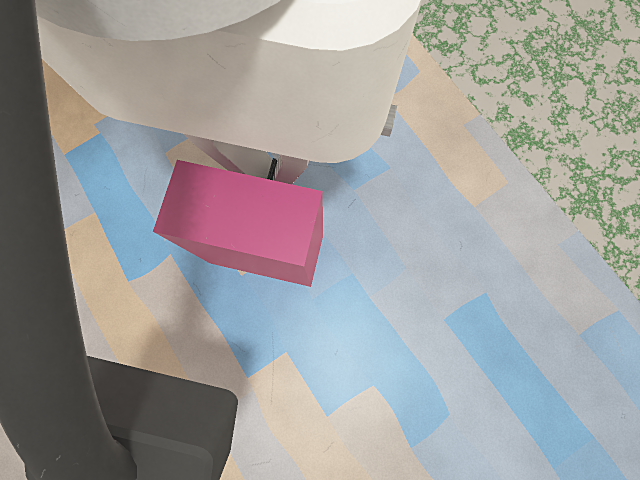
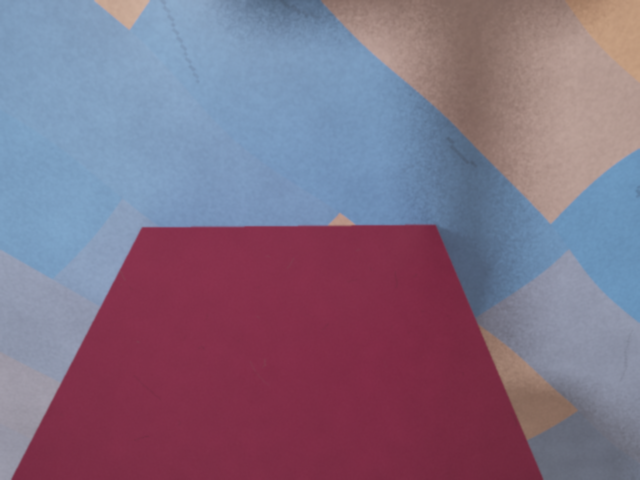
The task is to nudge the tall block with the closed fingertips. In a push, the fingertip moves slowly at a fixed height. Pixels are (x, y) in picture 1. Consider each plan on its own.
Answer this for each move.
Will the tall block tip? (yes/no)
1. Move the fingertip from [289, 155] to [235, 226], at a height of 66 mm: yes
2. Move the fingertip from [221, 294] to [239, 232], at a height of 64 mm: yes
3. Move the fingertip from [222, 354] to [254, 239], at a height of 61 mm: yes
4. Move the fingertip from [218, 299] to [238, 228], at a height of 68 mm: yes
